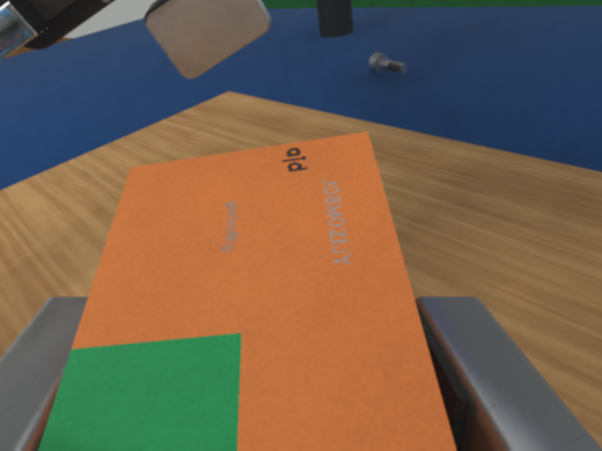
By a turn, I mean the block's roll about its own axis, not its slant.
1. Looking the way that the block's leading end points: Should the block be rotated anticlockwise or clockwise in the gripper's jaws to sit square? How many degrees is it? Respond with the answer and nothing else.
11.0° clockwise

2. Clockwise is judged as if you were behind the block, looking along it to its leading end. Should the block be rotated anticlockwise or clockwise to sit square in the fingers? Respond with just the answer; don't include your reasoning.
Clockwise

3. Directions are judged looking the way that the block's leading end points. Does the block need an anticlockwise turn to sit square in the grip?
No

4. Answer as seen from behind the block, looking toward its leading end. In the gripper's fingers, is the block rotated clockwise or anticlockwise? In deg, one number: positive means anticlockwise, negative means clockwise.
11.0
